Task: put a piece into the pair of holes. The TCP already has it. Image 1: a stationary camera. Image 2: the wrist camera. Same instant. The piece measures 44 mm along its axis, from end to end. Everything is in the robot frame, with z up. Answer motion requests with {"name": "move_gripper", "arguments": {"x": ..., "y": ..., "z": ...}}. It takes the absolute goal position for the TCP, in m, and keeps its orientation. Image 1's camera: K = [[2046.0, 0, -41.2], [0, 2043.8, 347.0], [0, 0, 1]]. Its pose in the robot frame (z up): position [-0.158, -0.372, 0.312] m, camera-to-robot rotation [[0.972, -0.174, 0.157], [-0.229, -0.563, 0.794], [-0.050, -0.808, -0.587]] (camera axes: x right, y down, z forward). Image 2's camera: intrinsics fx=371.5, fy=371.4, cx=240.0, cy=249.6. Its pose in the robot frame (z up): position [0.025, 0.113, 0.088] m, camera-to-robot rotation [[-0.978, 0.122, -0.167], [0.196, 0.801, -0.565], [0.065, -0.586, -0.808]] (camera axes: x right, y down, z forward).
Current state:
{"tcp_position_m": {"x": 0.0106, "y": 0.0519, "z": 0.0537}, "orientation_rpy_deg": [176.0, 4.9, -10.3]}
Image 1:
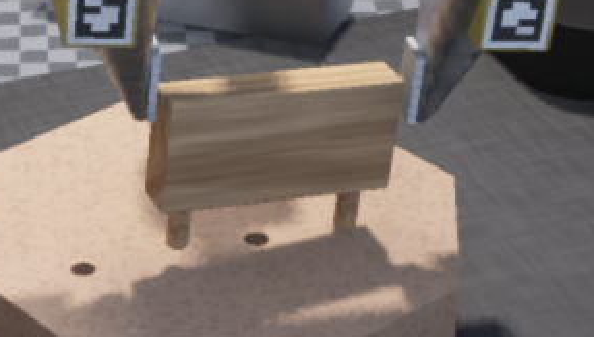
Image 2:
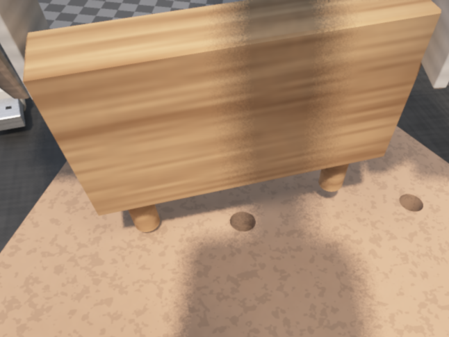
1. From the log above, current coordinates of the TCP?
{"x": 0.0106, "y": 0.0519, "z": 0.0537}

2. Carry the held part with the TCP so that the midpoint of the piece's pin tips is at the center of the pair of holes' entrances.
{"name": "move_gripper", "arguments": {"x": -0.0130, "y": 0.0553, "z": 0.0506}}

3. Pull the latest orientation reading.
[176.0, 4.9, -10.3]
